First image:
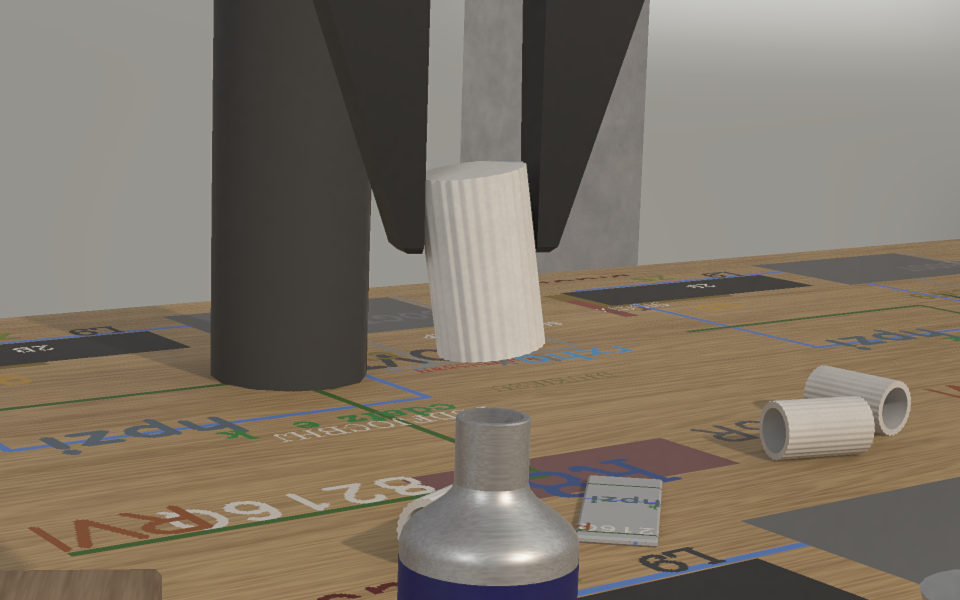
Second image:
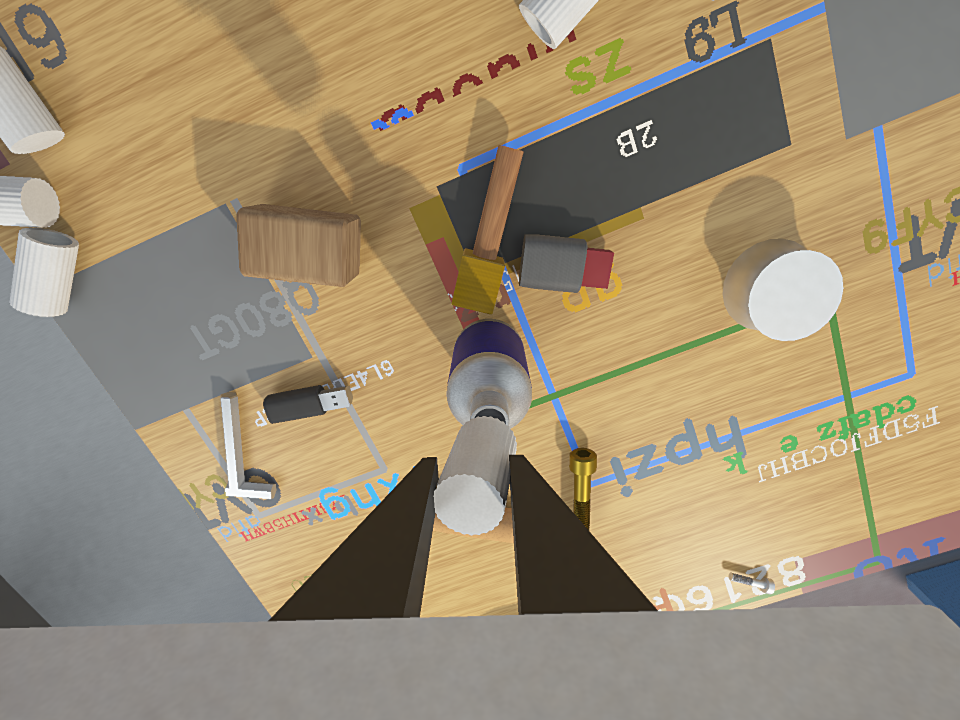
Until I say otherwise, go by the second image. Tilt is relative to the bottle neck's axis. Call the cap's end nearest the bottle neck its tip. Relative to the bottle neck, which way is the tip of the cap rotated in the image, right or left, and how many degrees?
Right, 9 degrees

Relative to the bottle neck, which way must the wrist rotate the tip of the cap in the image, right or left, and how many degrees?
Left, 9 degrees

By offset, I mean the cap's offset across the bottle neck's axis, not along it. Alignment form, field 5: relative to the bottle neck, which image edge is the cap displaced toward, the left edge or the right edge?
Left edge

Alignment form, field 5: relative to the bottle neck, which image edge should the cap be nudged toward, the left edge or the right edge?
Right edge

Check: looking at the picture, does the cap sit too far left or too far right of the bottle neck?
Too far left
